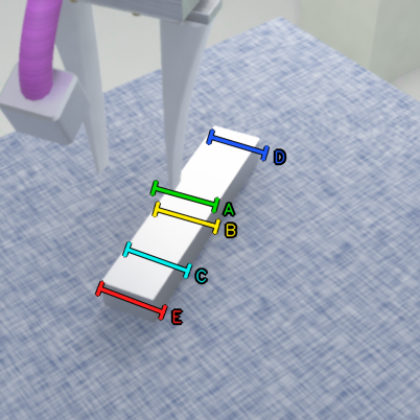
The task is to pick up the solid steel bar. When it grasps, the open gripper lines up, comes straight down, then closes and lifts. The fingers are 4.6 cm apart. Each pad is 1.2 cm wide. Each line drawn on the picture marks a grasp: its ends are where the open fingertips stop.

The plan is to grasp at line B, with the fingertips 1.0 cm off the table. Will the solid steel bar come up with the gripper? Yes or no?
Yes
